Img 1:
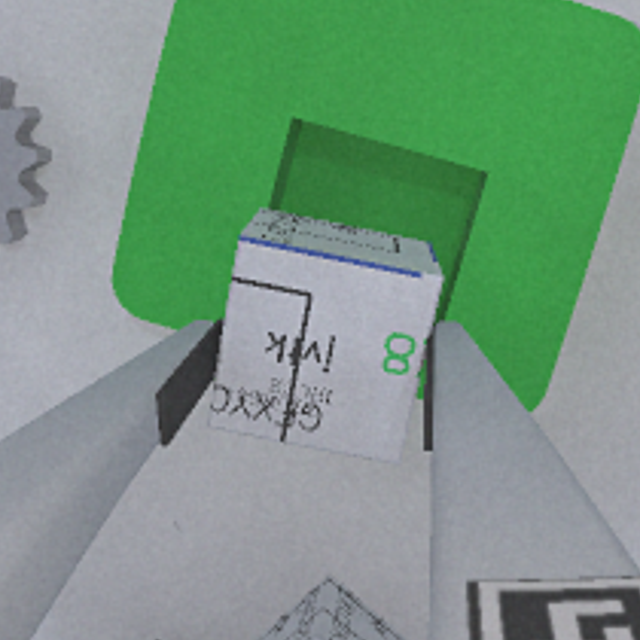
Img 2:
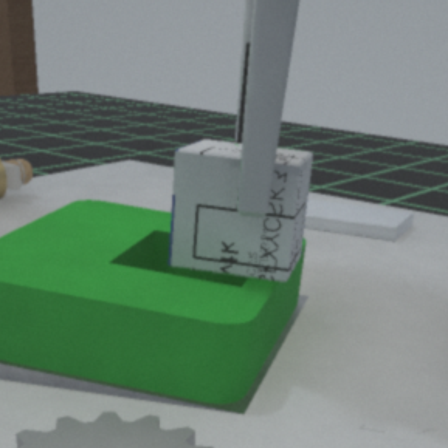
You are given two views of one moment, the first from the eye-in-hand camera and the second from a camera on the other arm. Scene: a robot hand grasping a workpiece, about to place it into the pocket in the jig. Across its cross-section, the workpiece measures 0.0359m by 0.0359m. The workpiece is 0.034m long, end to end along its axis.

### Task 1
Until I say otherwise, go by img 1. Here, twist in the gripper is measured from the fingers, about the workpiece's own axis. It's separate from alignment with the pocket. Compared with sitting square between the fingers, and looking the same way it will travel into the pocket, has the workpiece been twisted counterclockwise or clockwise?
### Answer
clockwise
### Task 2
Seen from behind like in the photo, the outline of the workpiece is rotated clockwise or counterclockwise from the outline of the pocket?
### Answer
counterclockwise
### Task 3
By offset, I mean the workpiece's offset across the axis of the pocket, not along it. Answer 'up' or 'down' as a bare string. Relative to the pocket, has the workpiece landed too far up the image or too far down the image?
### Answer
down
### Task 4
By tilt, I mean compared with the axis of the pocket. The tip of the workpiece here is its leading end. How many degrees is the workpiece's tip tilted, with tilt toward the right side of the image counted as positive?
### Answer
-4°
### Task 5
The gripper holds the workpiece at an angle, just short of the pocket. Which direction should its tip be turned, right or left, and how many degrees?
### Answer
Right, 4 degrees
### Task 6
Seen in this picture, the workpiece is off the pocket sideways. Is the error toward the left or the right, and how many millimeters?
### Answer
Toward the left, 7 mm
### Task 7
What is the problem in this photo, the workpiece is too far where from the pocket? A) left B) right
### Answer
A
